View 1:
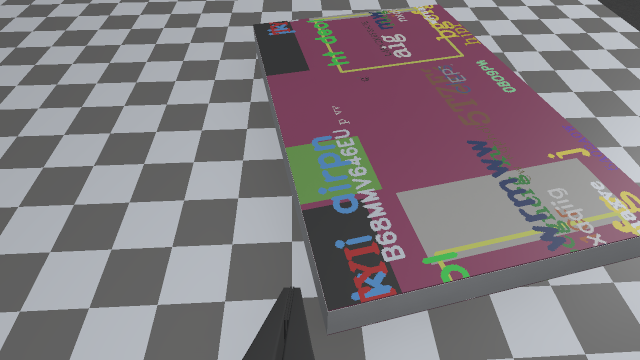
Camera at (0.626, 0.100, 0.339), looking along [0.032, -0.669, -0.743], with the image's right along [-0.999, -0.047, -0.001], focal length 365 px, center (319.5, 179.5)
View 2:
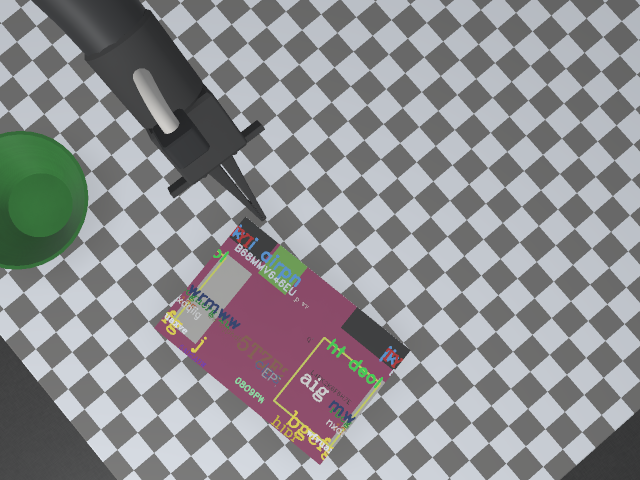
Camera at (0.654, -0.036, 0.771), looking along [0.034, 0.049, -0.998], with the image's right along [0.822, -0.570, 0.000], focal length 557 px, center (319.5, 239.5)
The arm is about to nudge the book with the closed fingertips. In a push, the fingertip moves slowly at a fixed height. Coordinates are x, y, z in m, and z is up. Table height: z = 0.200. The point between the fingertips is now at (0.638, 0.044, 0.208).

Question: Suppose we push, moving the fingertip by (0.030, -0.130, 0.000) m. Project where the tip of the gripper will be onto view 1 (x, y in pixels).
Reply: (264, 94)

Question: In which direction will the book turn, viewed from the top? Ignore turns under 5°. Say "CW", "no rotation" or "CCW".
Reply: no rotation

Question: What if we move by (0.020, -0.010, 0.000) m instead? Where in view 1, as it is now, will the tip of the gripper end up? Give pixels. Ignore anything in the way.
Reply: (243, 275)

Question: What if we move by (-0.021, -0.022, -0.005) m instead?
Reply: (349, 257)

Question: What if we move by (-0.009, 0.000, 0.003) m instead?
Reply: (317, 297)
